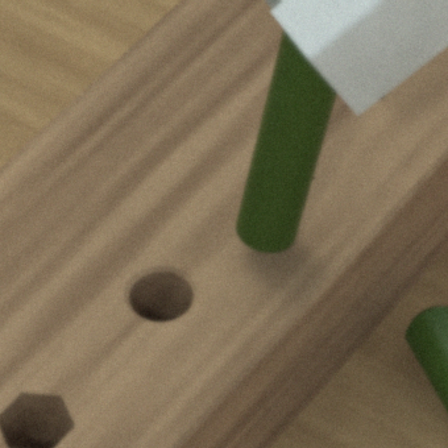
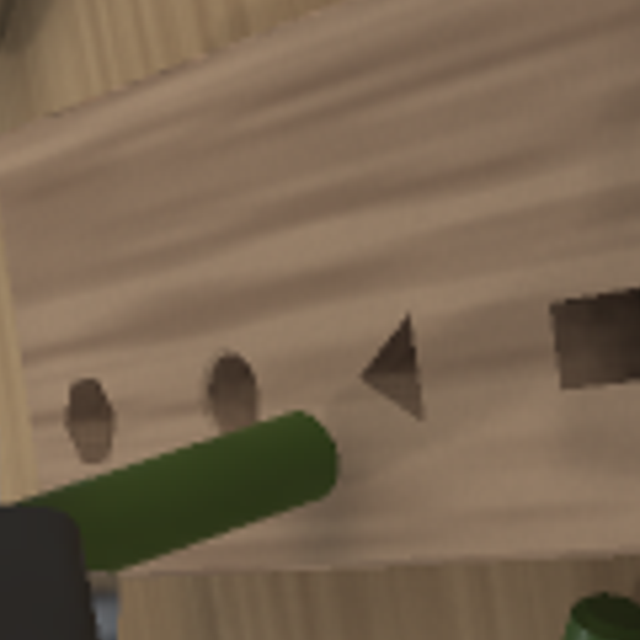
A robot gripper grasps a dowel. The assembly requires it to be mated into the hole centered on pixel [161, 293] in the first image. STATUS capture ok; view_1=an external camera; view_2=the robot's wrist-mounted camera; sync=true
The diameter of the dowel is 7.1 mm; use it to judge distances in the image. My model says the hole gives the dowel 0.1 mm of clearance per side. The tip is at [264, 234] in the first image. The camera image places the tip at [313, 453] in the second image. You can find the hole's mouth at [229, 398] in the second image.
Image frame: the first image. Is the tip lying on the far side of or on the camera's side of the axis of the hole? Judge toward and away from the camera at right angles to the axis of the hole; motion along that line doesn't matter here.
far side
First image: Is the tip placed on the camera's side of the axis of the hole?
no
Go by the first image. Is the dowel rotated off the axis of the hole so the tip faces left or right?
left
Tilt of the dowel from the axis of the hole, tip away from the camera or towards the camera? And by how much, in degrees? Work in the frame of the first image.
0°
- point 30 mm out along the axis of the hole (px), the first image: [148, 106]
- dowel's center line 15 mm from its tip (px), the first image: [288, 144]
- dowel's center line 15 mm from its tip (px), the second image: [171, 501]
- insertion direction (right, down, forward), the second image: [0.90, -0.15, 0.40]
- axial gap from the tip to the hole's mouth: 1.7 mm
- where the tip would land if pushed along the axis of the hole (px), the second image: [331, 450]
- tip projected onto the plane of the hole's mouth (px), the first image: [264, 244]
